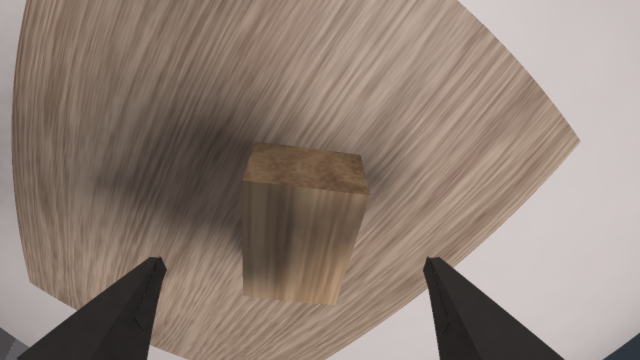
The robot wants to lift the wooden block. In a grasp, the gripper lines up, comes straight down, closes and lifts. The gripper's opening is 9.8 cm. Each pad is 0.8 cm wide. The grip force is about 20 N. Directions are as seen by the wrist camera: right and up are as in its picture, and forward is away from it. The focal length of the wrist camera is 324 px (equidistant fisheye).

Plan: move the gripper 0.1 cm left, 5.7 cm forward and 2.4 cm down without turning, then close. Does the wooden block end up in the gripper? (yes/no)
yes

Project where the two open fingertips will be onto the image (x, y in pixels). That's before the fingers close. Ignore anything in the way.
[211, 279] and [388, 279]

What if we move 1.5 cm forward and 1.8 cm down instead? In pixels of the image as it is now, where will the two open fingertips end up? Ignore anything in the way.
[183, 295] and [411, 295]

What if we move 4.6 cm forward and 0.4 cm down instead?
[204, 249] and [395, 249]

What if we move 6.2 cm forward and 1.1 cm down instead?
[214, 255] and [389, 254]

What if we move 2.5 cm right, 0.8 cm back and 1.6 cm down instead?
[222, 314] and [489, 303]

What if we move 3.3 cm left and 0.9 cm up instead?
[97, 235] and [335, 243]

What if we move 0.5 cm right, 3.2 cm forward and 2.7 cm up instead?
[202, 189] and [414, 187]

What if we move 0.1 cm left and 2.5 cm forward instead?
[187, 250] and [406, 249]
